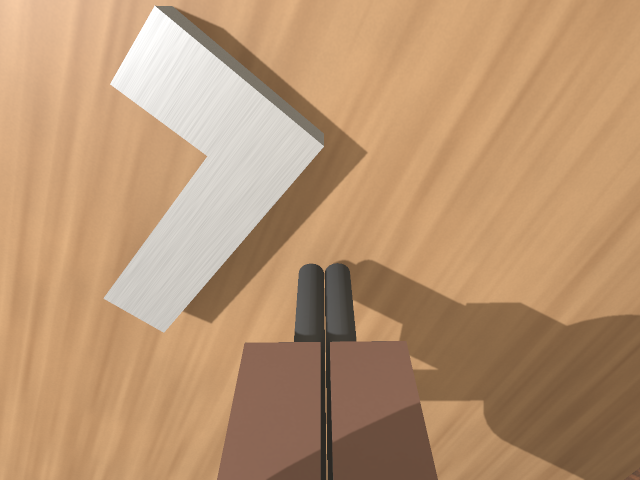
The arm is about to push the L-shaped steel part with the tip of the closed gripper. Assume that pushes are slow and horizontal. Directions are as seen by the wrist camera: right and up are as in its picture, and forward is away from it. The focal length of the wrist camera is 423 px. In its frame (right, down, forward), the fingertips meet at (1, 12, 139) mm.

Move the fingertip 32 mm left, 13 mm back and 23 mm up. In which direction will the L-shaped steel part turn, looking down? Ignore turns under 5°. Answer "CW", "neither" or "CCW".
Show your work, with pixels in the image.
The push goes from (324, 277) to (219, 204).
In the image, it goes mostly left.
The center of mass is at (204, 189).
The push's line passes through the center of mass.
Pushing left, through the center of mass, slides it with almost no turn.
Answer: neither
